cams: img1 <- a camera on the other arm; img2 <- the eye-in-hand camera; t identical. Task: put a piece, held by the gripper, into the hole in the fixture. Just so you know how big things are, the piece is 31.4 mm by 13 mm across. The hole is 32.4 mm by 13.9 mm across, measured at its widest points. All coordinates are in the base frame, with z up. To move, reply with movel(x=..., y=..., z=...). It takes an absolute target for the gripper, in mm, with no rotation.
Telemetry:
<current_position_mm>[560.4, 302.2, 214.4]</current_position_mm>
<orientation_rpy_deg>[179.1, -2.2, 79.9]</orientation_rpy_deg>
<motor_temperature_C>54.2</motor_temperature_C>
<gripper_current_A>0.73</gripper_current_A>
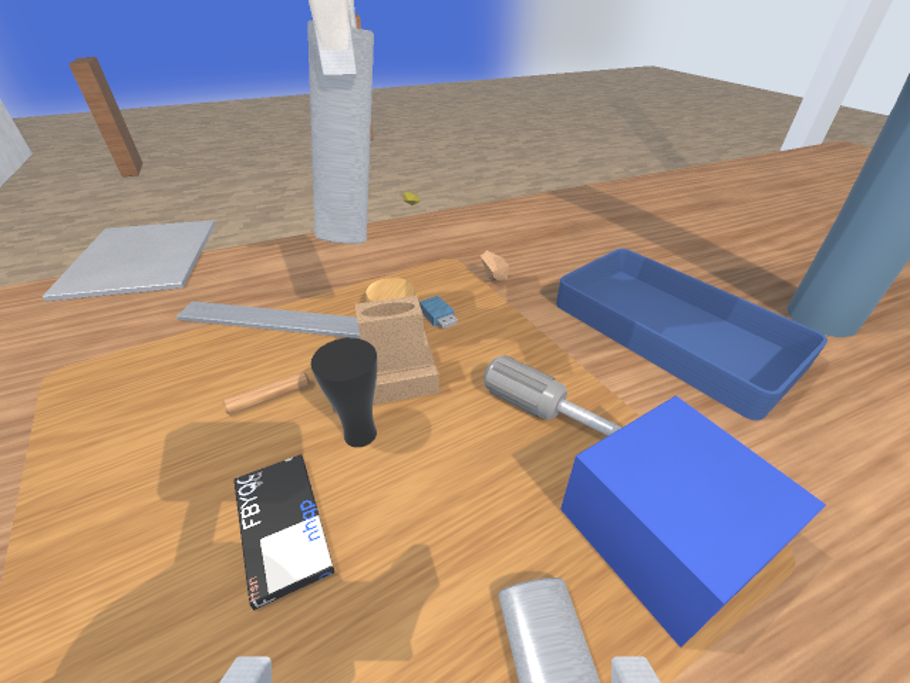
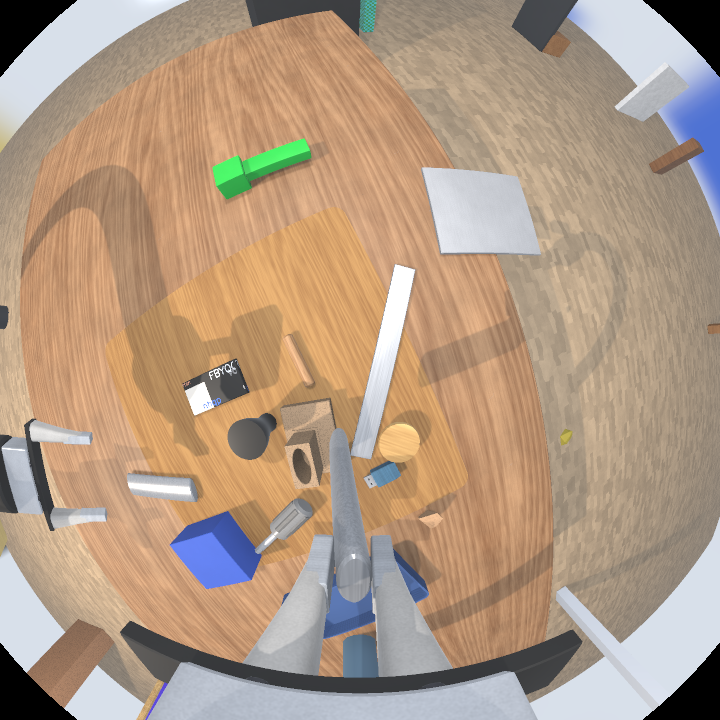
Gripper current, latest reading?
0.73 A
